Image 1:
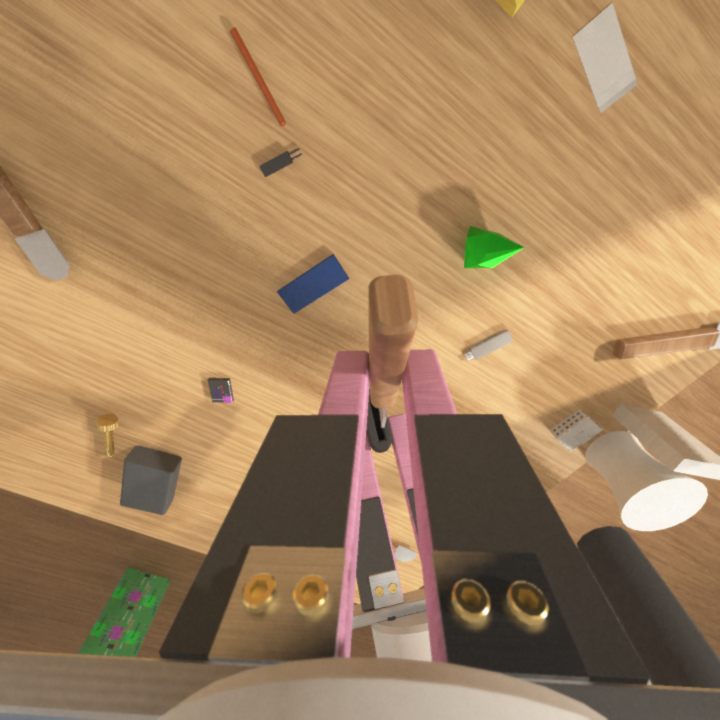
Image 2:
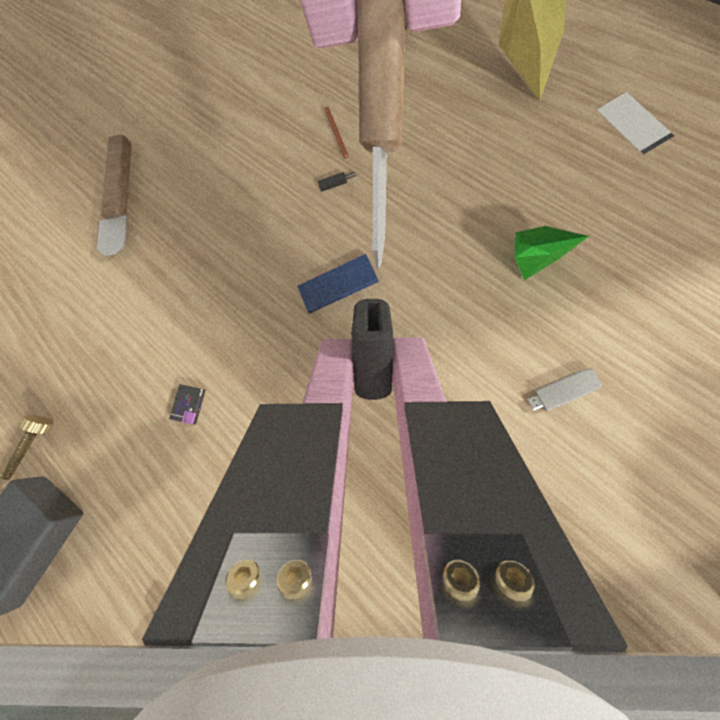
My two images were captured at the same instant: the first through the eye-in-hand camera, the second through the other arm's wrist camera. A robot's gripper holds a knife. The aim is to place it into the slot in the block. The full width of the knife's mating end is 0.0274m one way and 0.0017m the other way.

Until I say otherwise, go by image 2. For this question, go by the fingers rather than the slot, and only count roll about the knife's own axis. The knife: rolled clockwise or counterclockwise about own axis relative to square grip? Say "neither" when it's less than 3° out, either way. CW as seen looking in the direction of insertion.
Counterclockwise
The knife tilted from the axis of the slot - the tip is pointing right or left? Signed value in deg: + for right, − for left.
-1
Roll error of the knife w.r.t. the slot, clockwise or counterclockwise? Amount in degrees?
Clockwise, 7°
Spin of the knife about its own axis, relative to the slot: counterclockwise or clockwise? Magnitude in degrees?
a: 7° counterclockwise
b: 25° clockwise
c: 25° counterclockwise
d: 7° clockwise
d
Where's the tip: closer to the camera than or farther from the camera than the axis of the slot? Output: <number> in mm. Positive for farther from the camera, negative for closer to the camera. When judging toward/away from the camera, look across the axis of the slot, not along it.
+2.3
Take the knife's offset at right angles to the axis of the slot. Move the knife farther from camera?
No
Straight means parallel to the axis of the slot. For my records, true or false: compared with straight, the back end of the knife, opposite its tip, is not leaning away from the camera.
False
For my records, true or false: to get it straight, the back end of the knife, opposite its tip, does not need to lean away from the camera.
True
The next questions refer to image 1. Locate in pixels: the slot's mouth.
(376, 417)
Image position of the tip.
(380, 407)
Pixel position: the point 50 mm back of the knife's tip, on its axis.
(383, 383)
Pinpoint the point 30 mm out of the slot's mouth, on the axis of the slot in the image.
(377, 408)
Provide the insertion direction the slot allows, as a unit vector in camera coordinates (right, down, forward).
[0.04, 0.33, 0.94]
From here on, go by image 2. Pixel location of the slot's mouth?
(373, 314)
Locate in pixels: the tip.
(379, 265)
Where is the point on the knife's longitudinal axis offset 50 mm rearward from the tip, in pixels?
(381, 101)
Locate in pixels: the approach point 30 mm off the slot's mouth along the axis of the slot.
(372, 235)
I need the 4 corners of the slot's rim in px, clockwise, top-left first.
(367, 301), (378, 301), (380, 330), (367, 330)
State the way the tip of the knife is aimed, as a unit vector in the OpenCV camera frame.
[0.01, 0.88, 0.47]
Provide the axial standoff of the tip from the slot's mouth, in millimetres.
18.7 mm
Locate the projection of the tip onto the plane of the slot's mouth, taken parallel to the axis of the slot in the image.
(379, 312)
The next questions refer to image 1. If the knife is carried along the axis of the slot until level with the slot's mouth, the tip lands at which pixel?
(379, 413)
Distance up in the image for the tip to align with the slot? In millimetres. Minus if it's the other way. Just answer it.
-2.8
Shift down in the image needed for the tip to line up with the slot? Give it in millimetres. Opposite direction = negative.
+2.8
